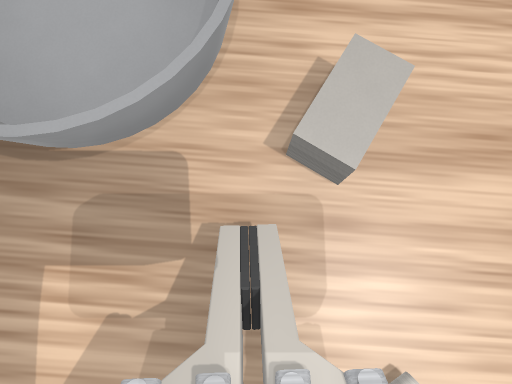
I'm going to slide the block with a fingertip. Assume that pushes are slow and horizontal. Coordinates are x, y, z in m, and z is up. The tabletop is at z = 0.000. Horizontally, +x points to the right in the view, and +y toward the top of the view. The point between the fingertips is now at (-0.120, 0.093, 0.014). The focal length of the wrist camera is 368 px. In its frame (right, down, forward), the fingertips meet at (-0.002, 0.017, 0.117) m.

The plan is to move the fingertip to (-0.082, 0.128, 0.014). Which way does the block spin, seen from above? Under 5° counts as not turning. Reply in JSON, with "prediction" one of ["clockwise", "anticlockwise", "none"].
{"prediction": "anticlockwise"}
